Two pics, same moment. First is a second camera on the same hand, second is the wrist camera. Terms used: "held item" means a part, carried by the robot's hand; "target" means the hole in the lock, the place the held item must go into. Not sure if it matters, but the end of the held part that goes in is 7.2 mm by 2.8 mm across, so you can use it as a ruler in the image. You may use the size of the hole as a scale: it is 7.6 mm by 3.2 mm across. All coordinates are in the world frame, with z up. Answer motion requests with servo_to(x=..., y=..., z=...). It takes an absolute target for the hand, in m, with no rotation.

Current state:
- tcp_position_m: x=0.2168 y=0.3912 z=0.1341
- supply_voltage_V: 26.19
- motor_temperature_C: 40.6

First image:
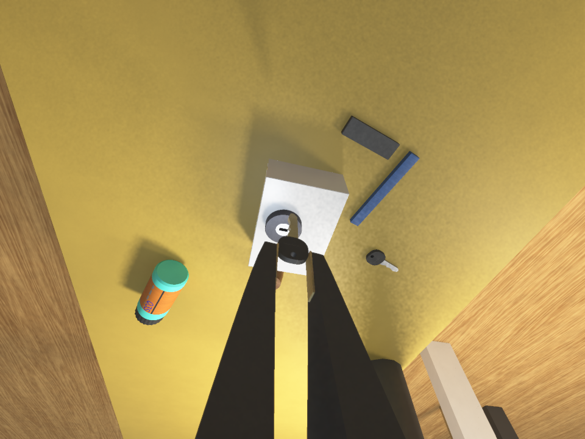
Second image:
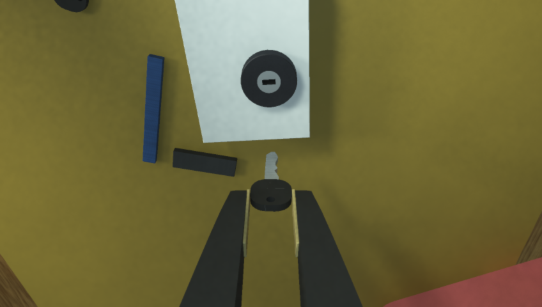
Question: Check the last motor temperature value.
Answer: 40.6 C

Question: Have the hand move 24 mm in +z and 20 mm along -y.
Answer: servo_to(x=0.2168, y=0.3712, z=0.1581)
